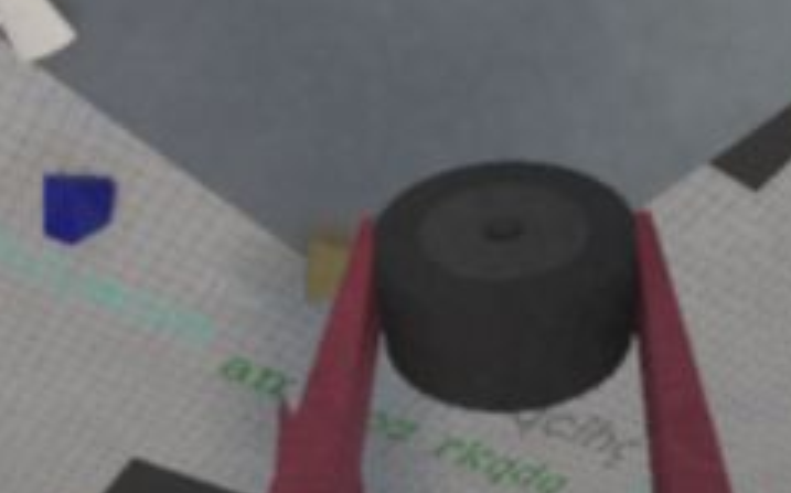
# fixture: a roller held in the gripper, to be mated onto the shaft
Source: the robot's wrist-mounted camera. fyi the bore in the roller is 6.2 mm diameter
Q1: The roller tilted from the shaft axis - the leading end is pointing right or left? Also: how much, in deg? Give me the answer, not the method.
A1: left, 3.3 degrees
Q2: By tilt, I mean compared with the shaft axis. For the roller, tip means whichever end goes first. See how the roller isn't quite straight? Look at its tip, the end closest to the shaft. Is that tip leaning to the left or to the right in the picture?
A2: Left
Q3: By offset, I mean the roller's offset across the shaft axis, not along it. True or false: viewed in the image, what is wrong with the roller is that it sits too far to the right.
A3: True
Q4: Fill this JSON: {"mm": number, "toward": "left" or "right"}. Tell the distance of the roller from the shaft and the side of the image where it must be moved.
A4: {"mm": 34, "toward": "left"}
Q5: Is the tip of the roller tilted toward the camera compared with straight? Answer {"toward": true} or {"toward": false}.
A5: {"toward": true}
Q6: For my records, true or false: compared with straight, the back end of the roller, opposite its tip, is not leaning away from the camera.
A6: False
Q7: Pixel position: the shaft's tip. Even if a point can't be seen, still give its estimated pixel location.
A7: (299, 392)
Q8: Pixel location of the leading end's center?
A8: (509, 332)
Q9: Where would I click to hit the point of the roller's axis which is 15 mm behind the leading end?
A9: (504, 251)
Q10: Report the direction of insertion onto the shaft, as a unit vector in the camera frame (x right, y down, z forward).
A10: [0.10, 0.63, 0.77]
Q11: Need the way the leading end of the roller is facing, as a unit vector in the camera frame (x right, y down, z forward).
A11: [0.09, 0.84, 0.53]
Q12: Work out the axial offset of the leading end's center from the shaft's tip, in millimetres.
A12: 13 mm
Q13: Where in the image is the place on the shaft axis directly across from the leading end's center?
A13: (284, 351)
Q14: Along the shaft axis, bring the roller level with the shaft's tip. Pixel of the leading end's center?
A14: (511, 374)
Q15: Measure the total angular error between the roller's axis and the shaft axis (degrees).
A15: 18.3 degrees
